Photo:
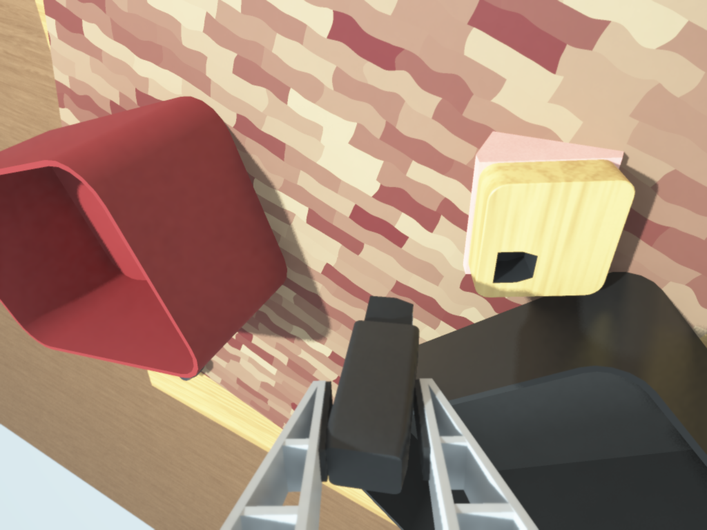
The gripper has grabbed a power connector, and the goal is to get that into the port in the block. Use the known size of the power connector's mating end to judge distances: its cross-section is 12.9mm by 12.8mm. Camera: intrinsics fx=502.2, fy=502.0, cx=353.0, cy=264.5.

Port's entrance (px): [515, 267]
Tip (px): [391, 313]
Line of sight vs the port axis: 41 degrees
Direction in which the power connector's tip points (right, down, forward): [0.18, -0.57, 0.80]
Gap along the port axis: 23.4 mm
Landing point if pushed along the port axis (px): [388, 265]
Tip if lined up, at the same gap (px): [534, 315]

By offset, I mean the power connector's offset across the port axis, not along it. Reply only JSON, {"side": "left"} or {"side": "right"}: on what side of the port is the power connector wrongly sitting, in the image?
{"side": "left"}

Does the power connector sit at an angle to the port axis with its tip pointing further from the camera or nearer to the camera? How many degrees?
Further, 5 degrees

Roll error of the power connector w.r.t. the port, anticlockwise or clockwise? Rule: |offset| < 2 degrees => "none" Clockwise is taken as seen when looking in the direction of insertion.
none

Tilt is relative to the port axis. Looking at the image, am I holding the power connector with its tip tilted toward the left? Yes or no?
No

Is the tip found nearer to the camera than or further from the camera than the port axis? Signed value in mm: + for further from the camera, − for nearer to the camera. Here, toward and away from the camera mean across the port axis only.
-13.0
